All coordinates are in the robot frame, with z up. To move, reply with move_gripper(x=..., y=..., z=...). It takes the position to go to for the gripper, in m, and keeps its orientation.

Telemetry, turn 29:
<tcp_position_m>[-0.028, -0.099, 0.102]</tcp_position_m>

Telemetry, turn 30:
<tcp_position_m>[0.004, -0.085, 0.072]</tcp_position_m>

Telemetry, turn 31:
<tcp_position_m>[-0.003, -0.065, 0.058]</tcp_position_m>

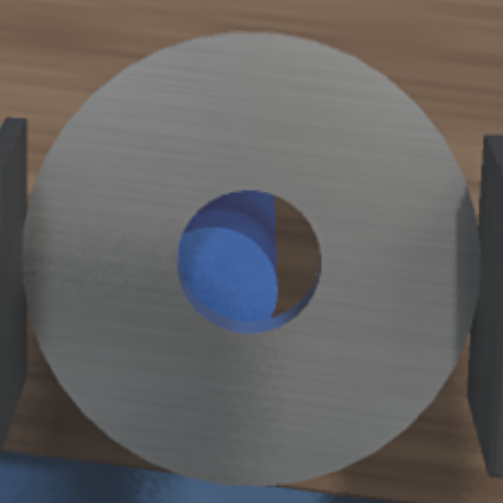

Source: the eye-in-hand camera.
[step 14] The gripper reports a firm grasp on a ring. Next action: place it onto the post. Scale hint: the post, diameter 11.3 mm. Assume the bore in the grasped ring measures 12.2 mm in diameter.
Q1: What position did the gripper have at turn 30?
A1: [0.004, -0.085, 0.072]
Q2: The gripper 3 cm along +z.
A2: move_gripper(x=-0.003, y=-0.065, z=0.088)
